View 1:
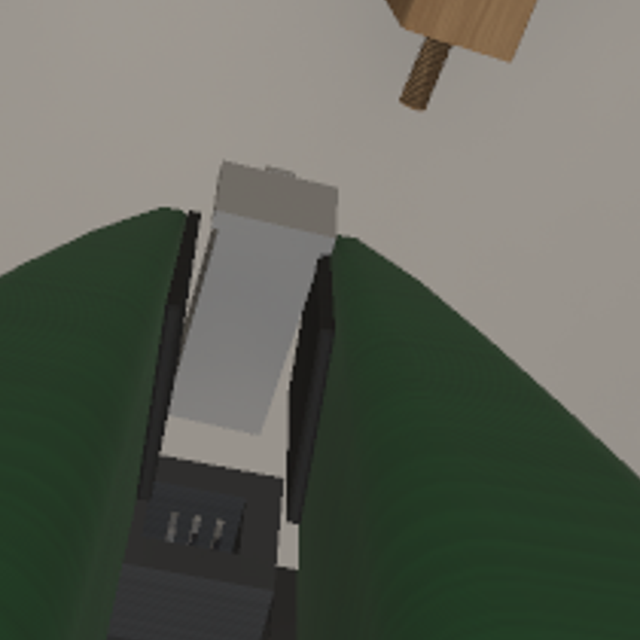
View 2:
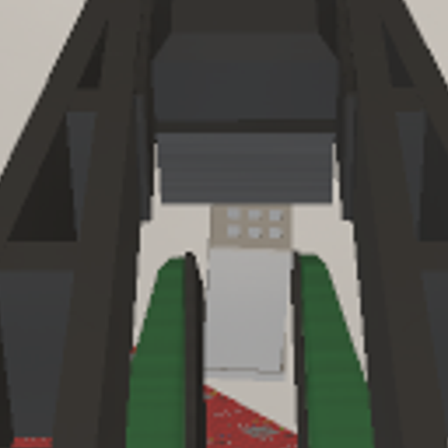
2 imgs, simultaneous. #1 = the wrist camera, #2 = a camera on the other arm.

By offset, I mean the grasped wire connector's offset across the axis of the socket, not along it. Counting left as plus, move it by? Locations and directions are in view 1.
-1 mm
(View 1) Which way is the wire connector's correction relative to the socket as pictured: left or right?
Right
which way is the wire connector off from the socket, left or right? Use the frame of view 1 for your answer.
left
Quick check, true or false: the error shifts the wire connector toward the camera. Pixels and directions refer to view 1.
False
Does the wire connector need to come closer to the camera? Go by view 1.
Yes.
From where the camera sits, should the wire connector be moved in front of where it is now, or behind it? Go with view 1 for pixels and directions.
in front
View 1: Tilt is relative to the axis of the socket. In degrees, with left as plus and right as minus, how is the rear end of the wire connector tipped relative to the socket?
-3°
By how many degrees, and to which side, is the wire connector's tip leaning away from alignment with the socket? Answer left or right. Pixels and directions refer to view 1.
3 degrees, left
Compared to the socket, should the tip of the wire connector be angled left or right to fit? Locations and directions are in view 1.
Right.
